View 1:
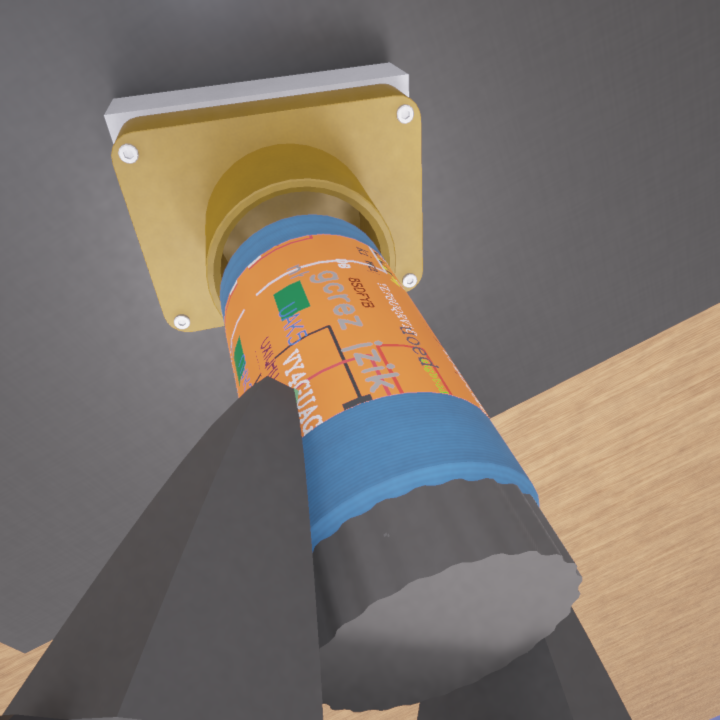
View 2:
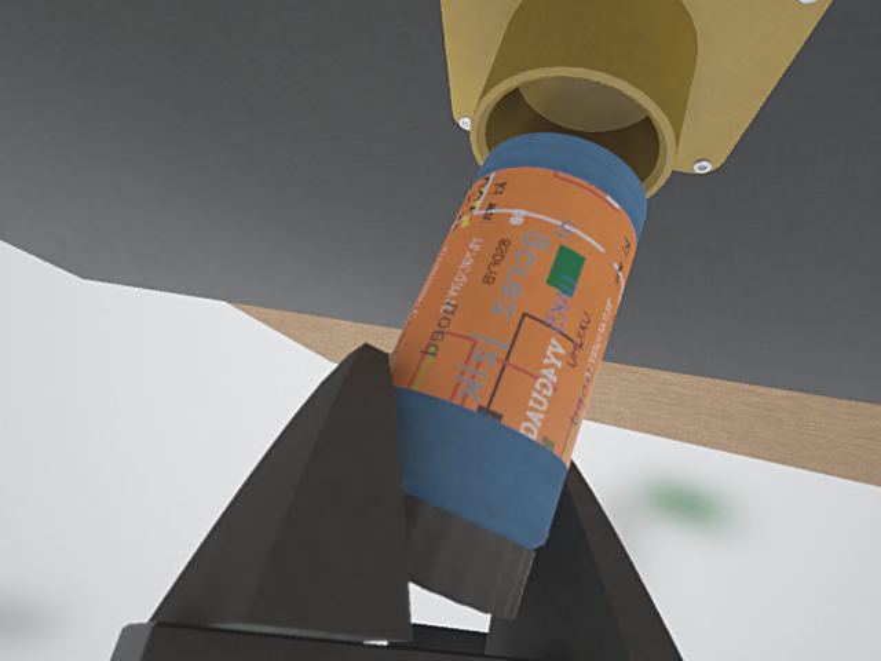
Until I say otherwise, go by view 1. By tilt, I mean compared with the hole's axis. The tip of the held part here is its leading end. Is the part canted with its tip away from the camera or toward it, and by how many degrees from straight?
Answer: Tip toward the camera, 4°
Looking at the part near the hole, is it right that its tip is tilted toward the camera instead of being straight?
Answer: Yes
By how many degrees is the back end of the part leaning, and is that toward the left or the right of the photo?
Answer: 3°, toward the right.
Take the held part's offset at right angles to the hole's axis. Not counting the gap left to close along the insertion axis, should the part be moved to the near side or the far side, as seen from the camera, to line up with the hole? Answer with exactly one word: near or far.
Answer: far
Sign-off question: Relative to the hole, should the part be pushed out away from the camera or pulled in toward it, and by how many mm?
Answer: Out away from the camera, 1.8 mm
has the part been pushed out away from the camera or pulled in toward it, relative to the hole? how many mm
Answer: pulled in toward the camera, 1.8 mm
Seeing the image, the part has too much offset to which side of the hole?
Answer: The left
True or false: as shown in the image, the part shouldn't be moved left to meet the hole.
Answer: True
